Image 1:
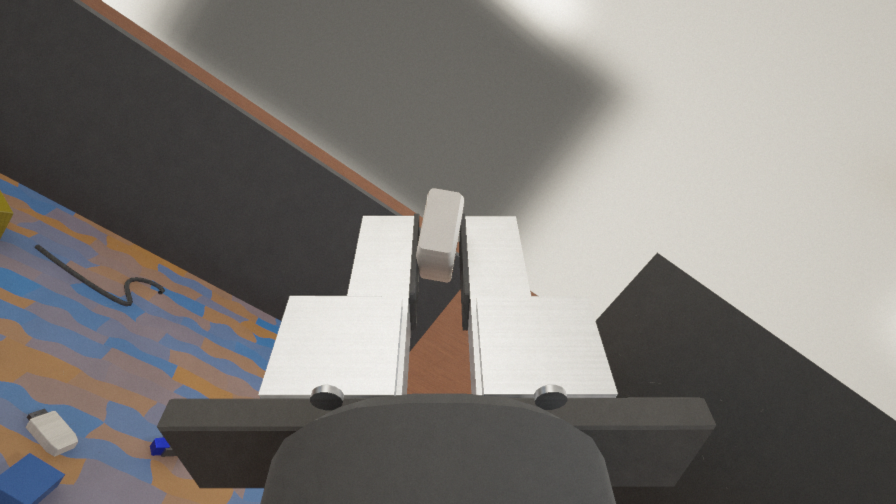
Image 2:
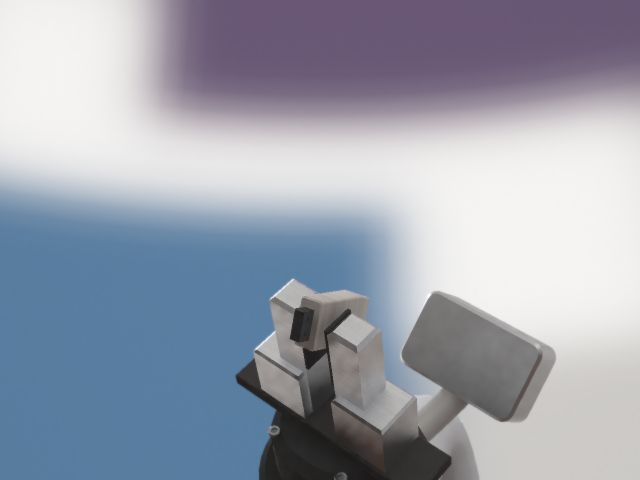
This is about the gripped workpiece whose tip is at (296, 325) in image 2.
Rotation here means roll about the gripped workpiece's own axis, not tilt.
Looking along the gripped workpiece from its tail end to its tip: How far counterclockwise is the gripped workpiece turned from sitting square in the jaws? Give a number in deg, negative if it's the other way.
-9.9

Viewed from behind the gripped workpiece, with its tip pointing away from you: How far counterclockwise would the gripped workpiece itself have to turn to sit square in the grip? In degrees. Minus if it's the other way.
9.9
